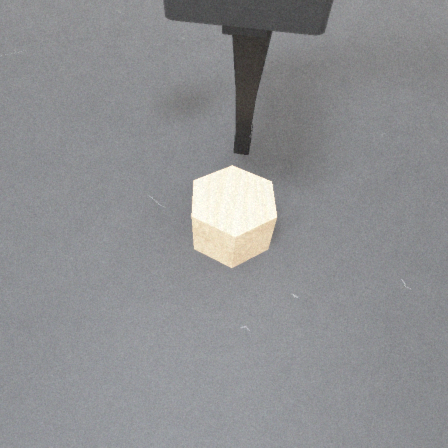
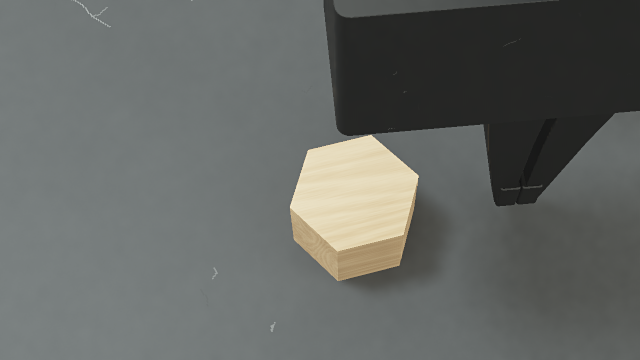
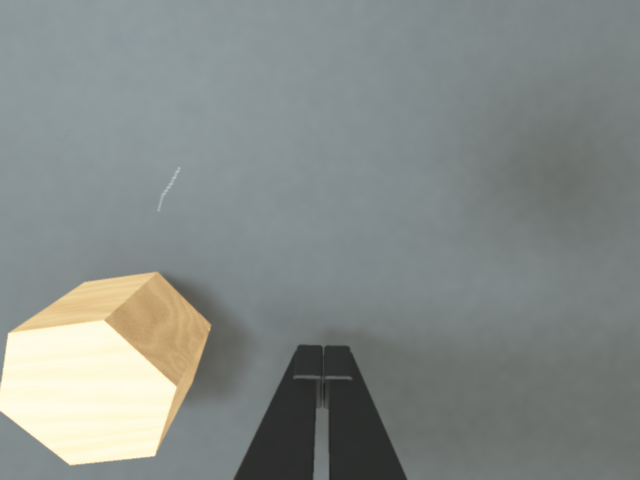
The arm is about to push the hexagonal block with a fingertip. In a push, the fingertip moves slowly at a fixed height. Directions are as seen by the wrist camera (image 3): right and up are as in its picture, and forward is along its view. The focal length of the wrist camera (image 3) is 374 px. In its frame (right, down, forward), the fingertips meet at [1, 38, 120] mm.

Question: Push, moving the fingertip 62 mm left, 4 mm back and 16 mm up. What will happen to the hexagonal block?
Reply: It slides, and turns counterclockwise by about 40° (seen from above).

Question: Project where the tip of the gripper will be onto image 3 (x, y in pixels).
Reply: [123, 313]

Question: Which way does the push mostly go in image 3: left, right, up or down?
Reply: left

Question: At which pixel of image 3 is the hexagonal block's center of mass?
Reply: [116, 362]

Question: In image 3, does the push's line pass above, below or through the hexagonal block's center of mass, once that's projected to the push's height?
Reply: Above it
